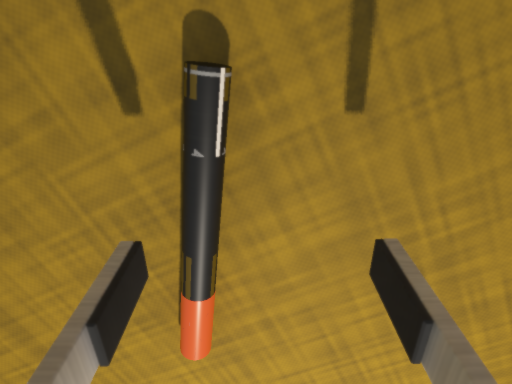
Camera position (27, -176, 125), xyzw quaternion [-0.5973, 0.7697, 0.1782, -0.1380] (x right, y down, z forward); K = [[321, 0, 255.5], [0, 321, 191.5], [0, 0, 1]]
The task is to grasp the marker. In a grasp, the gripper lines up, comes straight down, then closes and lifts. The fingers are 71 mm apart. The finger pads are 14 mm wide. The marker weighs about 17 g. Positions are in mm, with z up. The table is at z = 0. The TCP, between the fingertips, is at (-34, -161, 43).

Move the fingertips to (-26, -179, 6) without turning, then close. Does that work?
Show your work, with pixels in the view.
Open fingertips: (207, 175) and (383, 174)
Their height above the table: 6 mm
Way in: a finger hits the marker at (199, 200).
Answer: No.

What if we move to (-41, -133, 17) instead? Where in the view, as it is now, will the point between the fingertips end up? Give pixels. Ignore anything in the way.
(194, 245)

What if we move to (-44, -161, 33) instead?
(265, 263)

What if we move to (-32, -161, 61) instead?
(257, 295)

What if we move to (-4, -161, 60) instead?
(226, 200)

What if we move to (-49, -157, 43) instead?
(258, 295)

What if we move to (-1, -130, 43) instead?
(123, 190)
